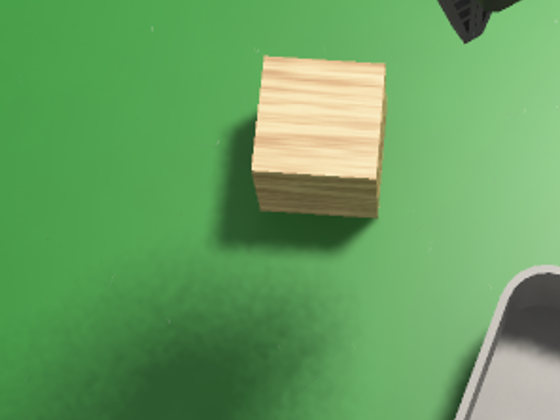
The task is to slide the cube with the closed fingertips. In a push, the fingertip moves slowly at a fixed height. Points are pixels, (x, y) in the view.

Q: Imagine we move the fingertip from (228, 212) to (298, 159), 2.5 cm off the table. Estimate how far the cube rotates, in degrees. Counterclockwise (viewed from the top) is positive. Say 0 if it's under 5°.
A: 0

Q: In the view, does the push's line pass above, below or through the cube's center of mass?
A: Through it

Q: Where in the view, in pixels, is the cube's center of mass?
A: (322, 138)

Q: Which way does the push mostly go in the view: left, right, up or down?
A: right
